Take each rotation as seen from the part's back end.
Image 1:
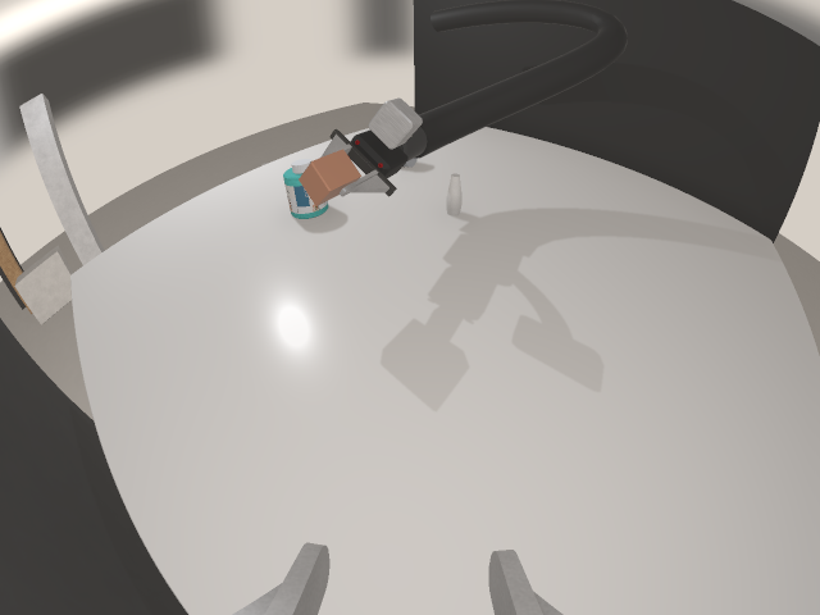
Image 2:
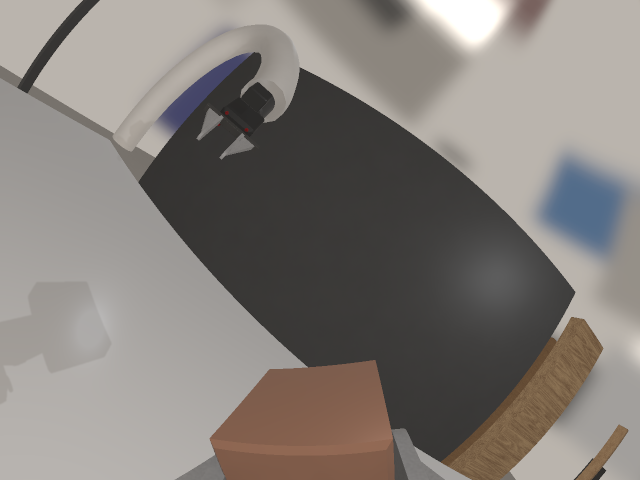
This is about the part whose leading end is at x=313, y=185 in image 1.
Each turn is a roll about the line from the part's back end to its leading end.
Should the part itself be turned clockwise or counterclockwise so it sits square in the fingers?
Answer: Clockwise
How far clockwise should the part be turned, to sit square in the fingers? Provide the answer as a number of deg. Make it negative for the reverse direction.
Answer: 10
